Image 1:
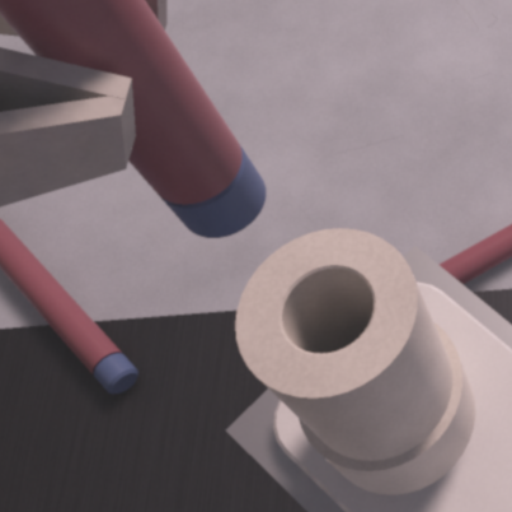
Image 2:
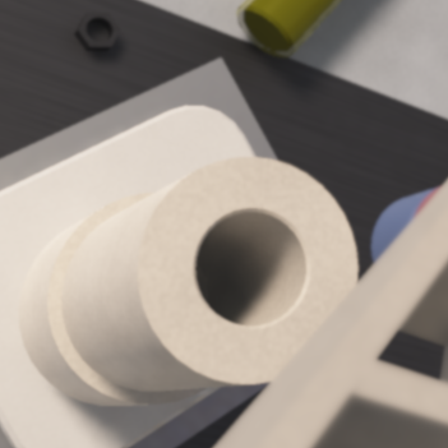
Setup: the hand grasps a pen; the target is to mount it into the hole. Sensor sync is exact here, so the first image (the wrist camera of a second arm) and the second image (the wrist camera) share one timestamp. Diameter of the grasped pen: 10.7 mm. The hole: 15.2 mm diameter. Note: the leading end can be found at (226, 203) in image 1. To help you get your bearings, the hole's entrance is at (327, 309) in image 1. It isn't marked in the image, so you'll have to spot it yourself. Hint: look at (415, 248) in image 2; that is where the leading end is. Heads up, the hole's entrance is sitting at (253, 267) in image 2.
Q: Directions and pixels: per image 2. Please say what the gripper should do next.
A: Move the pen 2.9 mm toward the top of the picture. Then push it straight in.

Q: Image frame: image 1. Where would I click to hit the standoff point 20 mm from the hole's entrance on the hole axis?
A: (294, 259)

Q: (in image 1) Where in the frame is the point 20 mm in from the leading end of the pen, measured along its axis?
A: (160, 117)

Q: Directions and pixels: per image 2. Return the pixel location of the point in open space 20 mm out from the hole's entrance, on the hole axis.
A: (312, 250)

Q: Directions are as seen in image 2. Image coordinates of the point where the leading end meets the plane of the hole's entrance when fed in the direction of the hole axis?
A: (266, 286)

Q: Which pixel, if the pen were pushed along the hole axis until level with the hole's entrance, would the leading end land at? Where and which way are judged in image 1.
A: (314, 323)
